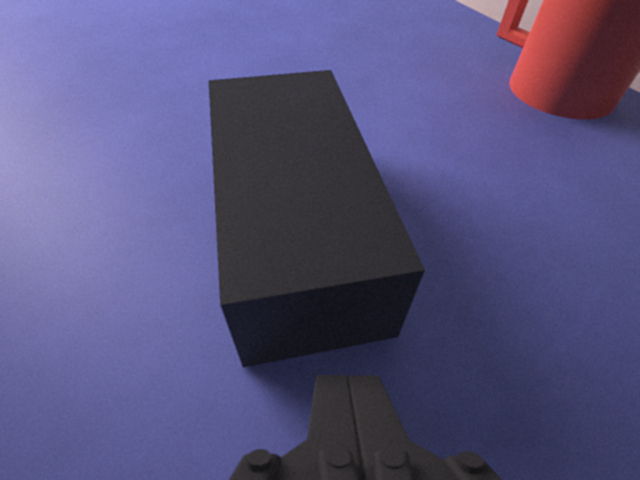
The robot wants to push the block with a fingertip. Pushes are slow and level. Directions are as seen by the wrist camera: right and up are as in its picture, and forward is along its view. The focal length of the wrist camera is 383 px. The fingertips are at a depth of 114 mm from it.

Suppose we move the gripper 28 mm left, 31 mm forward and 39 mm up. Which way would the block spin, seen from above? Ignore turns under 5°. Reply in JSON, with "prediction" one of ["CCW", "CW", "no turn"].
{"prediction": "CW"}
